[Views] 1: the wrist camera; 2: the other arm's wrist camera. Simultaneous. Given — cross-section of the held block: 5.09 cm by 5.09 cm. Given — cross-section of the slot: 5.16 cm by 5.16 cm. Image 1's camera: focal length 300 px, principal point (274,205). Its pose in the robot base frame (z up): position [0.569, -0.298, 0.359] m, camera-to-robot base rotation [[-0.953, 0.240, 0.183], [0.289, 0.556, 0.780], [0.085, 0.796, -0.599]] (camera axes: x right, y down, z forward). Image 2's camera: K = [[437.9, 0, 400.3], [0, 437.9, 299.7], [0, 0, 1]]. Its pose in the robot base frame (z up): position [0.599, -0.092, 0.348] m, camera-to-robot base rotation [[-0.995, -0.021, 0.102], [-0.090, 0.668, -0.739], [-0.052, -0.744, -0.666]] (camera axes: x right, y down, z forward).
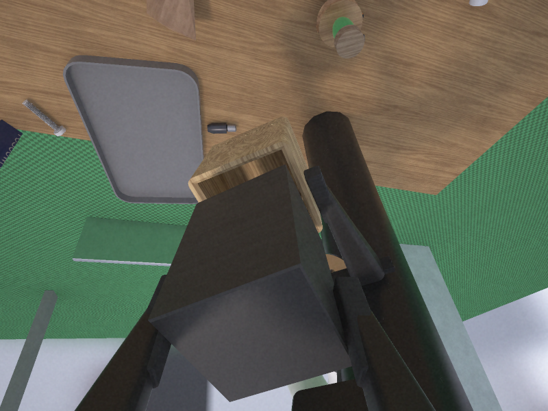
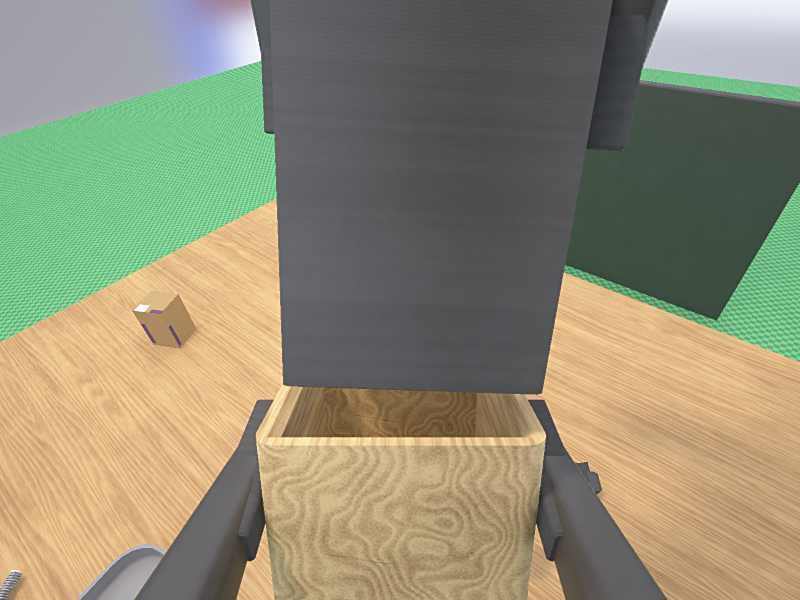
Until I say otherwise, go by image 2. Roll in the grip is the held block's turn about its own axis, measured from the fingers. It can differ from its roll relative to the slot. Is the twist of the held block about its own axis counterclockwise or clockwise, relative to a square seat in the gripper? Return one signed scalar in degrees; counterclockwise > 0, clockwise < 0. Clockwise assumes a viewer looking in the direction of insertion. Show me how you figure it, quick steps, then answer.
Across its leading end, its midline runs from (309,335) to (505,343)
Square in the fingers, that would run from (326,319) to (506,363)
So it's rolled about 27° counterclockwise
Final answer: +27

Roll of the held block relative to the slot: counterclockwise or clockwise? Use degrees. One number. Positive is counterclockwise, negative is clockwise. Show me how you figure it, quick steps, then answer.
Across its leading end, its midline runs from (309,335) to (505,343)
Matched to the slot, that would run from (309,334) to (506,344)
So it's rolled about 2° counterclockwise
Final answer: +2

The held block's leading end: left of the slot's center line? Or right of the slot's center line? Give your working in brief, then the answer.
Leading end at (408,339), slot at (400,375)
Gap along the axis ≈ 11.8 mm
Pushed straight in, it lands at (408,382)
Its miss has a component of 7.2 px right
Scale that way ≈ 3.8 px/mm
Offset = 7.2 / 3.8 = 1.9 mm
Final answer: Right

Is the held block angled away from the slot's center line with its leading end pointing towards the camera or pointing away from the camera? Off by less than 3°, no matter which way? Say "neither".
neither

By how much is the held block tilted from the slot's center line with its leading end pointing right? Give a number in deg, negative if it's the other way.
-3

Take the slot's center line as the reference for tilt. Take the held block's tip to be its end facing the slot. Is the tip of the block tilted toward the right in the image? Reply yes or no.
no

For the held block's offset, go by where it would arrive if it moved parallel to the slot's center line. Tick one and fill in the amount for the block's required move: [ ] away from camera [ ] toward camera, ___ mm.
Away from camera, 3.7 mm
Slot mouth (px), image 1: (257,206)
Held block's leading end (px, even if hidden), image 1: (261,221)
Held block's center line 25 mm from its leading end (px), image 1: (261,250)
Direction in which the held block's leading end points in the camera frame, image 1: [-0.03, -0.49, 0.87]
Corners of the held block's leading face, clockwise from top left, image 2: (323,303), (484,310), (536,394), (287,386)
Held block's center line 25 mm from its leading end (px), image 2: (414,241)
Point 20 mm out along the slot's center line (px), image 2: (400,304)
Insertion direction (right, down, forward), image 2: [0.00, 0.95, 0.30]
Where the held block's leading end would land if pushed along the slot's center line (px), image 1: (263,210)

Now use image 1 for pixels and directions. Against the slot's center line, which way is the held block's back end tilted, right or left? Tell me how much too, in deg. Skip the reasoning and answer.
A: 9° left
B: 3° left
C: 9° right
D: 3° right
D
